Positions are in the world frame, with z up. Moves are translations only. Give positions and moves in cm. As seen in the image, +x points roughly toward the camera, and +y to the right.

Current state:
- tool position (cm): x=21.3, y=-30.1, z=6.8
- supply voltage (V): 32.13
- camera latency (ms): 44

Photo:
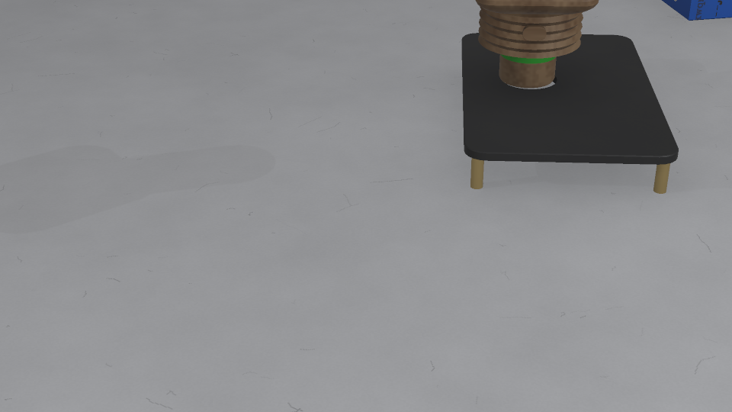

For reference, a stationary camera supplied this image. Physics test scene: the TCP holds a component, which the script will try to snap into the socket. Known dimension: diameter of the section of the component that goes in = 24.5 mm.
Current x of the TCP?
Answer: 21.3
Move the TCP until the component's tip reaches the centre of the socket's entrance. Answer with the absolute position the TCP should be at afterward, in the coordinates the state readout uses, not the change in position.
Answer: x=20.9, y=-30.0, z=6.6
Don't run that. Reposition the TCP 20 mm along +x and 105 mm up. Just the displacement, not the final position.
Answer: x=2.0, y=0.0, z=10.5
